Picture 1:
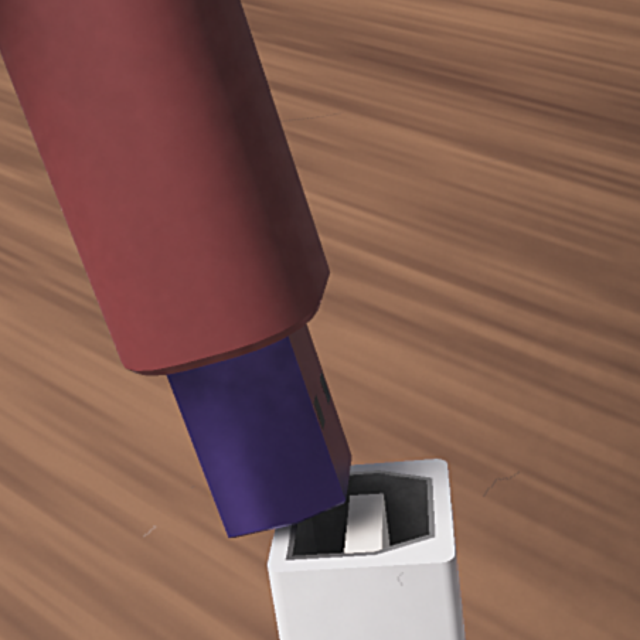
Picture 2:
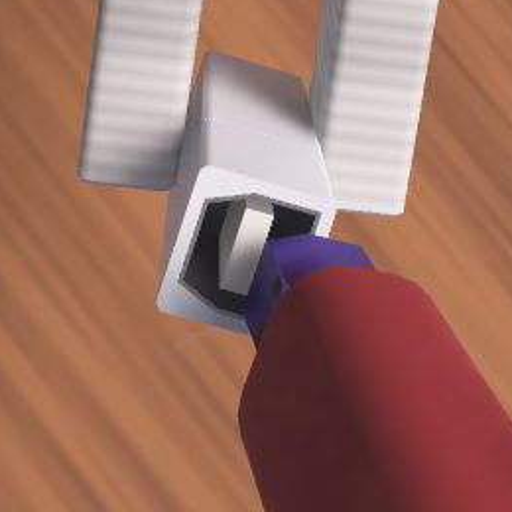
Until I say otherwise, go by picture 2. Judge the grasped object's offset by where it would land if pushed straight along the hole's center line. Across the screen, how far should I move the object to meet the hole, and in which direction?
3.6 mm to the left
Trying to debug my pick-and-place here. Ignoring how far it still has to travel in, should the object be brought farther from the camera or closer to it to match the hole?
Closer
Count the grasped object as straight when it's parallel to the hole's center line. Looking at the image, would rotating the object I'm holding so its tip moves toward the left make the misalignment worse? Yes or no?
Yes
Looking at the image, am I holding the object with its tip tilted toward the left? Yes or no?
Yes
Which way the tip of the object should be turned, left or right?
It should be turned to the right.
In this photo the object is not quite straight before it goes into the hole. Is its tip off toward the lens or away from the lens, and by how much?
Toward the lens, 7°
